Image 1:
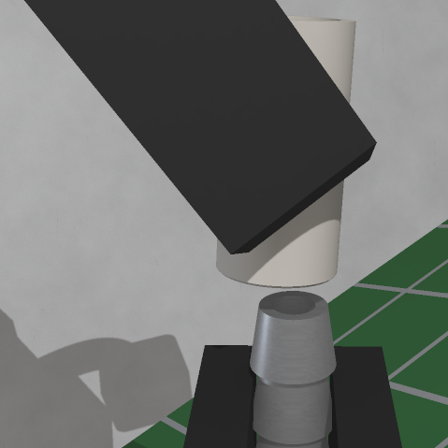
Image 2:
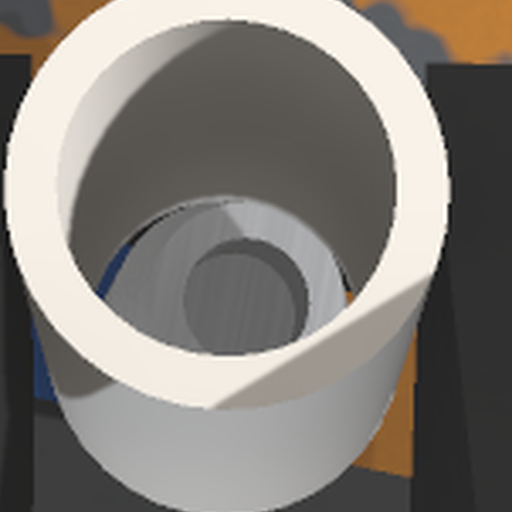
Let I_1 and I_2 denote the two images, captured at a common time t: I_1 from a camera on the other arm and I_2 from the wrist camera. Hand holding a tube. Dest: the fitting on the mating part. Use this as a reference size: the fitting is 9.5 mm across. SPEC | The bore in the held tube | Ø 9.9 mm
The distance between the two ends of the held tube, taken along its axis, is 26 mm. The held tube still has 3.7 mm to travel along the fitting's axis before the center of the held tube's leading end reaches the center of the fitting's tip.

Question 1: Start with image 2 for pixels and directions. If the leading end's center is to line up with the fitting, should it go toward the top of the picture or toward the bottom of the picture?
up
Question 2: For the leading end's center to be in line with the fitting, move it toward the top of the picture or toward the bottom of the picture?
up
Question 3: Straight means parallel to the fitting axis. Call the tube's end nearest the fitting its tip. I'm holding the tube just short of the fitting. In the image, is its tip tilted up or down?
Down
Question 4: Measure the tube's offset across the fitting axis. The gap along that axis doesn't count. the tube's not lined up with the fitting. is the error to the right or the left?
to the left
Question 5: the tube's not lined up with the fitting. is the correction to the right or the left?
to the right
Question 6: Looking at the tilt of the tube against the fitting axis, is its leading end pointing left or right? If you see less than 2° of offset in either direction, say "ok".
right
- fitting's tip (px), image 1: (293, 304)
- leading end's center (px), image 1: (276, 269)
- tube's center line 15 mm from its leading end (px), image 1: (284, 130)
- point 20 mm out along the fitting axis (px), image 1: (294, 122)
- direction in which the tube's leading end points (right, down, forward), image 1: [-0.05, 0.96, 0.28]
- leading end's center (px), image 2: (224, 335)
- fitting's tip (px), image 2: (246, 301)
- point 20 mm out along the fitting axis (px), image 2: (306, 237)
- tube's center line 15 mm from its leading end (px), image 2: (225, 257)
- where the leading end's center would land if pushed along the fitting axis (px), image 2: (215, 345)
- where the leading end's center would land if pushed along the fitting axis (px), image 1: (276, 301)
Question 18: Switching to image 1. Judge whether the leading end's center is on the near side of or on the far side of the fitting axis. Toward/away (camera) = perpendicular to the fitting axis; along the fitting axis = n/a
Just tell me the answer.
far side
